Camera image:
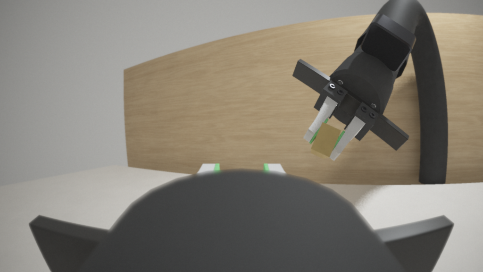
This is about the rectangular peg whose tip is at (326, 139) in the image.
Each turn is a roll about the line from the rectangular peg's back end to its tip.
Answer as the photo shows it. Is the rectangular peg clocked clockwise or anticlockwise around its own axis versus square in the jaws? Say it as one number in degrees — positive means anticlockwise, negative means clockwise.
12
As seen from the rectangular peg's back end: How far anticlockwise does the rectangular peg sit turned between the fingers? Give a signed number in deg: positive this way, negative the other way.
-12
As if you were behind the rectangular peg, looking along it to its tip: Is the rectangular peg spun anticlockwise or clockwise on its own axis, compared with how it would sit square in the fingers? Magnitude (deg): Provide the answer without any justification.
12 degrees clockwise
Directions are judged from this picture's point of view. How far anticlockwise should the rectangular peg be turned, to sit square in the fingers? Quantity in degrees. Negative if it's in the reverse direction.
-12
